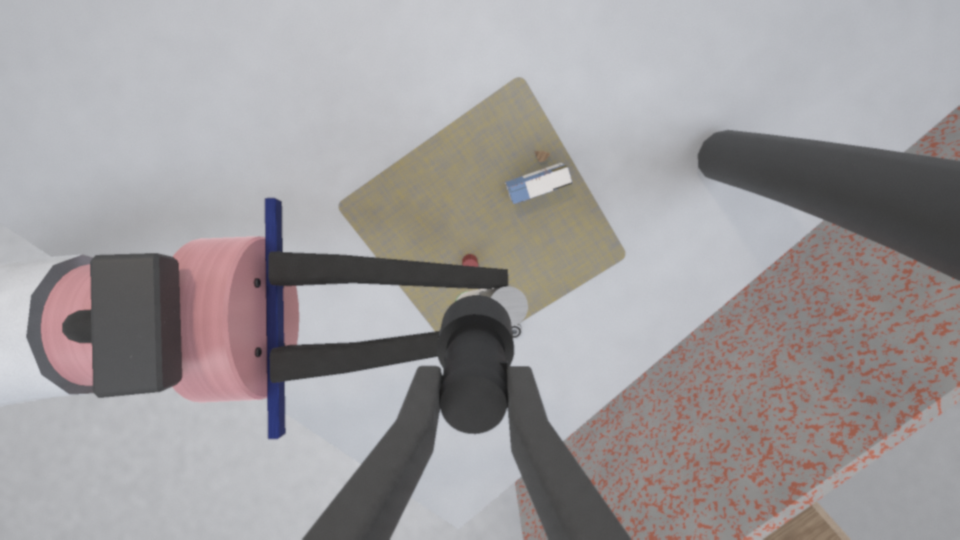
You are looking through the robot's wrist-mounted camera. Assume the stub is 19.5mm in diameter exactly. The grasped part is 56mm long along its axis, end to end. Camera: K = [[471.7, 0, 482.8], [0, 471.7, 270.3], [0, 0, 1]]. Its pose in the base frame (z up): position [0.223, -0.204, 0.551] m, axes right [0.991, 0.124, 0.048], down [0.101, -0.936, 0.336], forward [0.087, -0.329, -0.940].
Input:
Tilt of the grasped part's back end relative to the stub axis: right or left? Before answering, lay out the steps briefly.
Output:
Leading end at (476, 327)
50 mm back along its center line: (473, 395)
If it were straight, that would be at (503, 335)
The difference has a component of 26.7 px left
At about 3.17 px/mm, that's 26.7 / 3.17 = 8.4 mm
Its back end leans asin(8.4 / 50) = 10° that way, so its leading end points right
=> Left

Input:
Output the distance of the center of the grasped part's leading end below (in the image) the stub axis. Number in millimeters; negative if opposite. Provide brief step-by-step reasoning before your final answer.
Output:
Leading end at (476, 327), stub at (508, 306)
Gap along the axis ≈ 31.8 mm
Pushed straight on, it lands at (465, 324)
Its miss has a component of 17.8 px toward the bottom of the picture
Scale that way ≈ 2.08 px/mm
Offset = 17.8 / 2.08 = 8.6 mm
=> 8.6

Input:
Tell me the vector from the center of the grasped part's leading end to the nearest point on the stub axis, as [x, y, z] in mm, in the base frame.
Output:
[20.2, 8.9, -5.9]

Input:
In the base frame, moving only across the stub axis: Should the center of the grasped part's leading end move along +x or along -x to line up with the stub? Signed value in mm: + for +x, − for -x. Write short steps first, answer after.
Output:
Move right ≈ 21.2 mm, along [0.99, 0.05, -0.12]
Move toward the bottom of the picture ≈ -8.6 mm, along [0.09, -0.91, 0.40]
x: 21.2 × 0.99 + -8.6 × 0.09 = 20.2 mm
=> 20.2

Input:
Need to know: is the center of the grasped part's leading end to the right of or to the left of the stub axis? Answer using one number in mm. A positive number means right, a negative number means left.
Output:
-21.2

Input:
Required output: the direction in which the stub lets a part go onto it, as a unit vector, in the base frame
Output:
[-0.08, -0.41, -0.91]

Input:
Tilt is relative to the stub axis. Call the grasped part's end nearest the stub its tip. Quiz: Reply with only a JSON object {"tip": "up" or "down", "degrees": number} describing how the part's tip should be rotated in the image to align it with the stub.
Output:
{"tip": "down", "degrees": 22}

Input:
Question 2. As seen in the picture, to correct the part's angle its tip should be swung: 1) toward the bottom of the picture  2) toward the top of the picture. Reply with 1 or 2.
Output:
1

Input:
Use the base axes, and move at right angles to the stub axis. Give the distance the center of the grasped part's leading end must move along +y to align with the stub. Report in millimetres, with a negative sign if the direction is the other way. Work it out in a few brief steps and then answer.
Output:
Move right ≈ 21.2 mm, along [0.99, 0.05, -0.12]
Move toward the bottom of the picture ≈ -8.6 mm, along [0.09, -0.91, 0.40]
y: 21.2 × 0.05 + -8.6 × -0.91 = 8.9 mm
=> 8.9
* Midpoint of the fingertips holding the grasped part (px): (474, 383)
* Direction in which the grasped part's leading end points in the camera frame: [0.00, -0.30, 0.95]
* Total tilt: 24°
